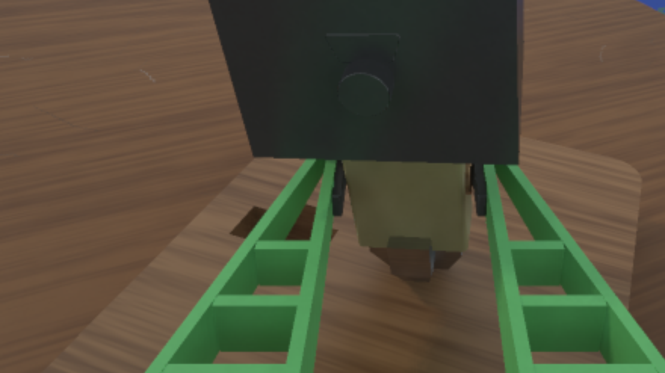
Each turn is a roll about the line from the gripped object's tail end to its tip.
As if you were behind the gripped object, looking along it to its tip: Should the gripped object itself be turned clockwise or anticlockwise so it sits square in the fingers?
Anticlockwise
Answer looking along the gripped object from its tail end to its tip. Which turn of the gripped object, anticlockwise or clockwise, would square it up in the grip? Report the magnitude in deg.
9° anticlockwise
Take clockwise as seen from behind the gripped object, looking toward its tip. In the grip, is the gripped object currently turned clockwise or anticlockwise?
Clockwise
